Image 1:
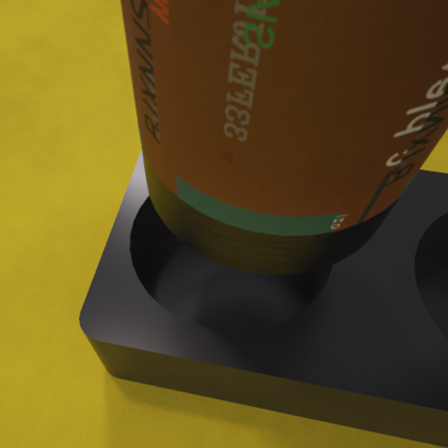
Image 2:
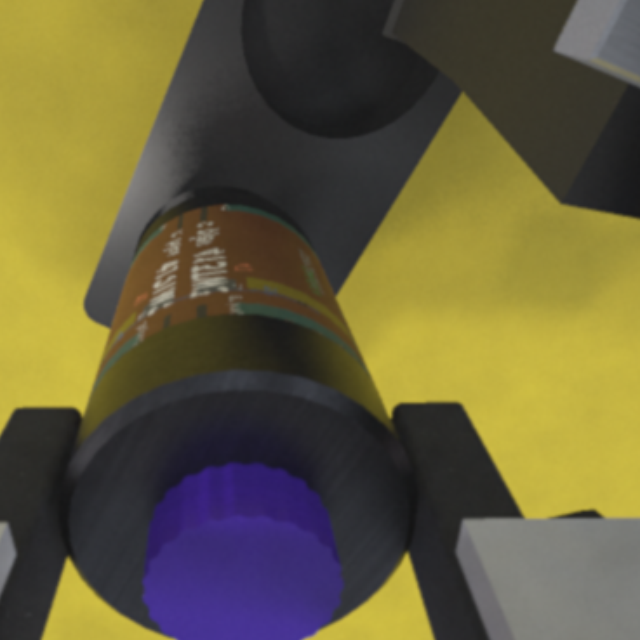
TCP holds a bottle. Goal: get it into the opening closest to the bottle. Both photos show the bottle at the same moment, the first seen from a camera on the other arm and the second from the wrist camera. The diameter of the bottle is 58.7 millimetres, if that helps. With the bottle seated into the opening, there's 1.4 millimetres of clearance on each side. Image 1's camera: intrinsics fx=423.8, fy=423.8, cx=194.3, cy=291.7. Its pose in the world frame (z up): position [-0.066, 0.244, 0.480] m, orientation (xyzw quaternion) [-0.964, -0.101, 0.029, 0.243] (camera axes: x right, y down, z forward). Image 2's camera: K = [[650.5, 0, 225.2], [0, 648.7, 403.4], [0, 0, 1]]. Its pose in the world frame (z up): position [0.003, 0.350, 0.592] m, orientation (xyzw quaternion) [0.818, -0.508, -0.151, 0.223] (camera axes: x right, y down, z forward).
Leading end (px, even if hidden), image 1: (266, 173)
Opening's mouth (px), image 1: (231, 237)
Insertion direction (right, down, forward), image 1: [0.01, 0.47, 0.88]
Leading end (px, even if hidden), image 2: (224, 287)
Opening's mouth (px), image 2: (220, 275)
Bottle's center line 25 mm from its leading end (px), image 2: (226, 319)
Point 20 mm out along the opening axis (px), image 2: (219, 297)
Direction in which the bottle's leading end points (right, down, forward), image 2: [-0.02, -0.51, 0.86]
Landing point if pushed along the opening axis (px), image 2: (226, 258)
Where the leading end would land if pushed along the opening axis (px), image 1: (253, 238)
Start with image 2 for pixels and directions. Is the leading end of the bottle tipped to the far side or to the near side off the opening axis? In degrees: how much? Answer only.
0°
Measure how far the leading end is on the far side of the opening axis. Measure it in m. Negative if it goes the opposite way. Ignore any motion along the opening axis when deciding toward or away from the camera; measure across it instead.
-0.0064
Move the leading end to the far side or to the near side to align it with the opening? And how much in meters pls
0.0064 m to the far side
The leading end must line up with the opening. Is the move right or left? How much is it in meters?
0.0016 m left
